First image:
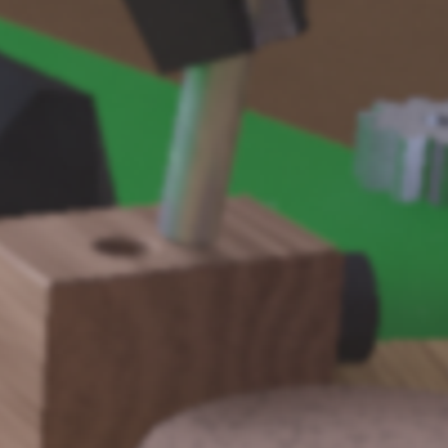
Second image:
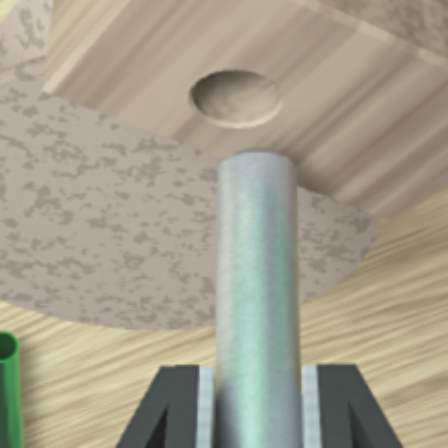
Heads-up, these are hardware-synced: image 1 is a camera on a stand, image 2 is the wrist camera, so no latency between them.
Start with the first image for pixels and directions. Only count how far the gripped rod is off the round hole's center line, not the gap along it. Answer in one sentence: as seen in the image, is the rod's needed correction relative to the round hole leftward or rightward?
Its needed correction is leftward.

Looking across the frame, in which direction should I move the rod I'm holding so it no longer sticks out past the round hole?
To the left.

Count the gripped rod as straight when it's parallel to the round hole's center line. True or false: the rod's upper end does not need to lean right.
true

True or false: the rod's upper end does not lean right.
false

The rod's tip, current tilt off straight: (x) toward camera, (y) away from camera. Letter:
y

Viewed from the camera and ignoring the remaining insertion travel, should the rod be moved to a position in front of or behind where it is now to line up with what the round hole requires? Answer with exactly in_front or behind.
behind

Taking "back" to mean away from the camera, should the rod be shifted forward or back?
back

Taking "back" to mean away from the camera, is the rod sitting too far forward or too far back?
too far forward
